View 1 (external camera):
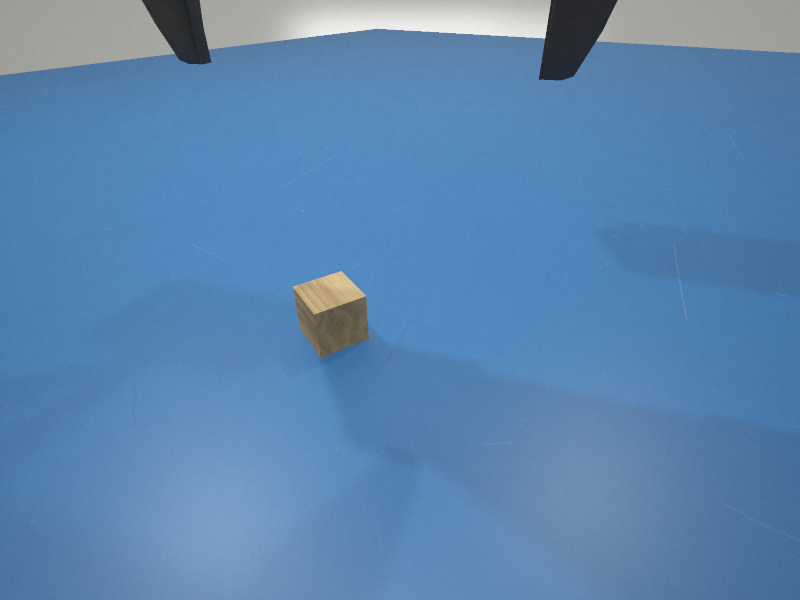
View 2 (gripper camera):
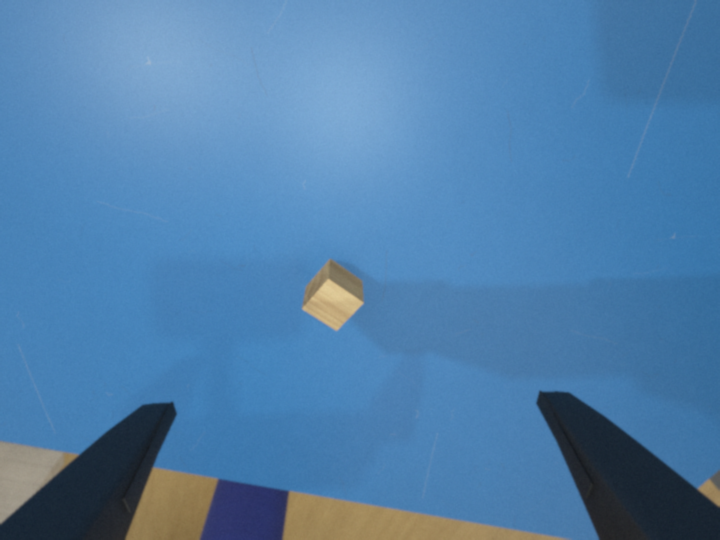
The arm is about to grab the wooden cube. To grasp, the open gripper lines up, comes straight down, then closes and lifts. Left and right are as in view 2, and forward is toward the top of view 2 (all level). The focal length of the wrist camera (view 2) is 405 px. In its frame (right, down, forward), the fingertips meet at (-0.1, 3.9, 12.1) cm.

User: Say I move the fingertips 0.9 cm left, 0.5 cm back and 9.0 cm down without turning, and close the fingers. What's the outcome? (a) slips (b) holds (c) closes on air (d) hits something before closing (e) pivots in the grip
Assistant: a
